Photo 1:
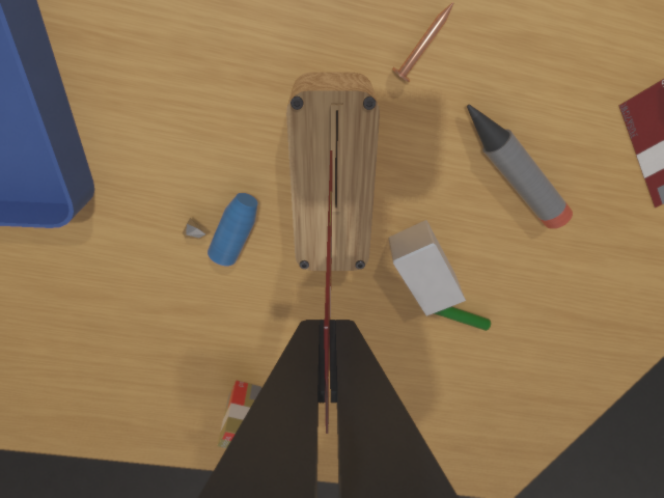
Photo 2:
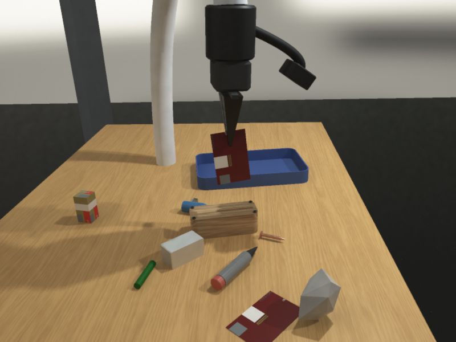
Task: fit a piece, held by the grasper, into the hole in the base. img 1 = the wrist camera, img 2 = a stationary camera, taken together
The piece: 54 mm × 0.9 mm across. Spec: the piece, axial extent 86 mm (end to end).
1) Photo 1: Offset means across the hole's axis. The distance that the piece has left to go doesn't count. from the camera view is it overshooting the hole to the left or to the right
to the left
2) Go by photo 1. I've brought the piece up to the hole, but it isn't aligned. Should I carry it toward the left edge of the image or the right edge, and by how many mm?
The right edge, 3 mm
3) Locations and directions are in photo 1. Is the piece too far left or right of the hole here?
left
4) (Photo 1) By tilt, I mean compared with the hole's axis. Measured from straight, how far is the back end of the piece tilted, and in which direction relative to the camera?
5°, away from the camera
